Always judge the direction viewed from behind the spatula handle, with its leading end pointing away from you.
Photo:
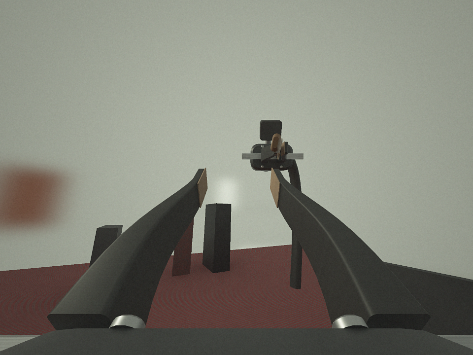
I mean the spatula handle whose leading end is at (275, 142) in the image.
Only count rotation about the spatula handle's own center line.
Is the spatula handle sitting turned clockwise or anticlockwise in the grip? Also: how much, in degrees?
11° anticlockwise
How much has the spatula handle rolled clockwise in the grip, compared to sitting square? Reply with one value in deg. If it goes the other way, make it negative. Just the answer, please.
-11
